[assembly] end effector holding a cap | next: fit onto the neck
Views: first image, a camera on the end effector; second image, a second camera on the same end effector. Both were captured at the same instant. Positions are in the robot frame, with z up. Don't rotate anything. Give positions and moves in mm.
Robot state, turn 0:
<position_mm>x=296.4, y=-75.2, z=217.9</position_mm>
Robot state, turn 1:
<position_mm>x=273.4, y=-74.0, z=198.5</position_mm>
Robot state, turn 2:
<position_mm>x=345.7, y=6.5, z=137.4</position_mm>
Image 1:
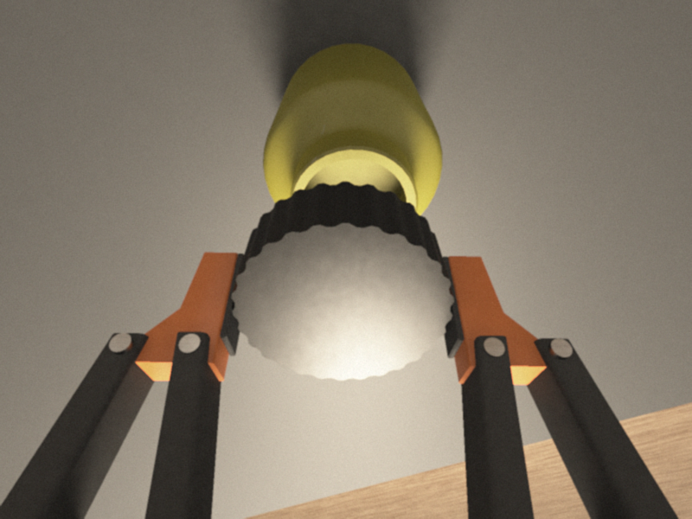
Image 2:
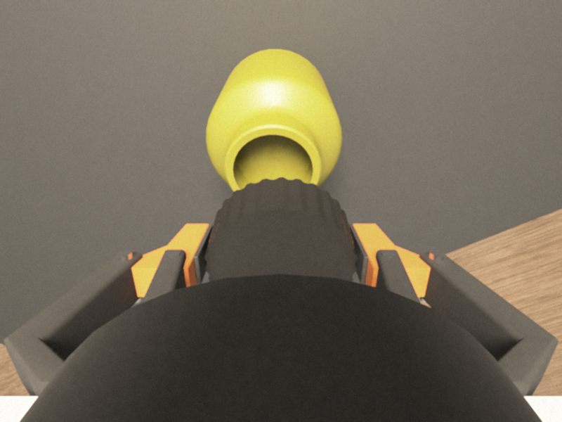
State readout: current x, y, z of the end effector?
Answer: x=345.7, y=6.5, z=137.4

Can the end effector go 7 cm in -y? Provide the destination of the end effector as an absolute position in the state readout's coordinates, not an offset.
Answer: x=345.7, y=-63.5, z=137.4
